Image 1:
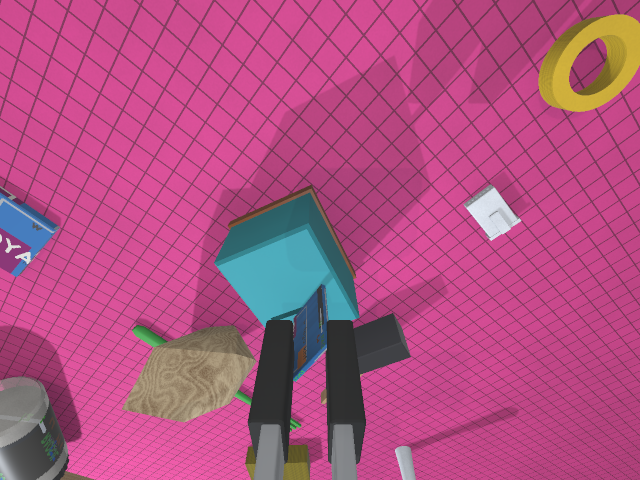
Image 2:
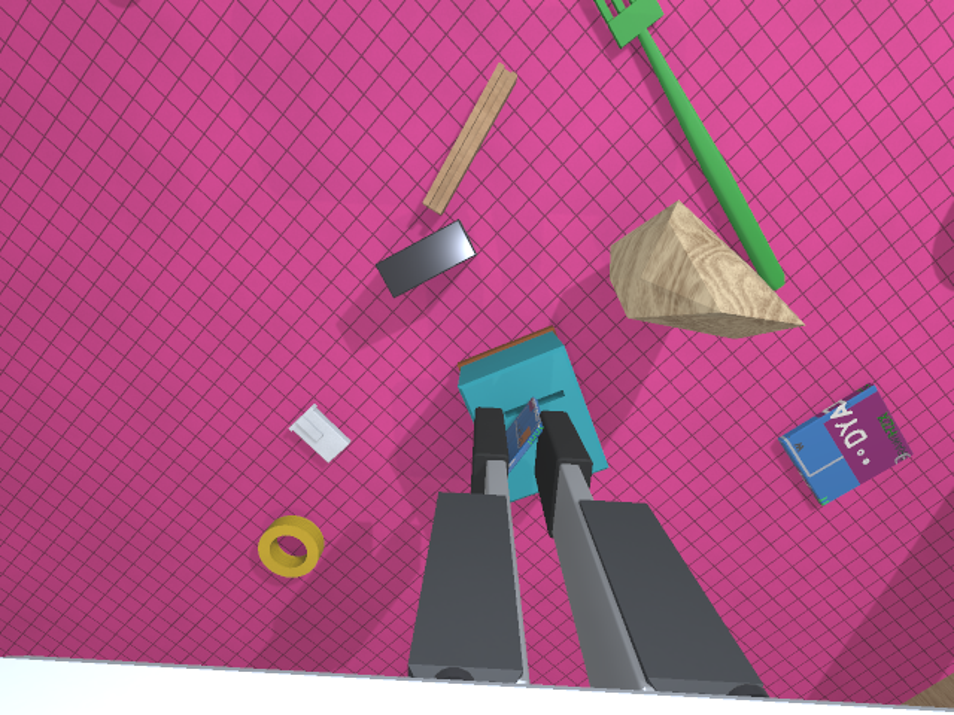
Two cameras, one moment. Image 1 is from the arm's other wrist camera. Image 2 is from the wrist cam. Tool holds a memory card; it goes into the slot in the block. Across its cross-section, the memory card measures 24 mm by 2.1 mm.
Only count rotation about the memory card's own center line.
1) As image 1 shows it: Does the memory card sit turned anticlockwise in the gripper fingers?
No
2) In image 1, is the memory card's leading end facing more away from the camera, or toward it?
Away
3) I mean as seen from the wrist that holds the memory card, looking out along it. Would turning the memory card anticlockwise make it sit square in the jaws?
Yes
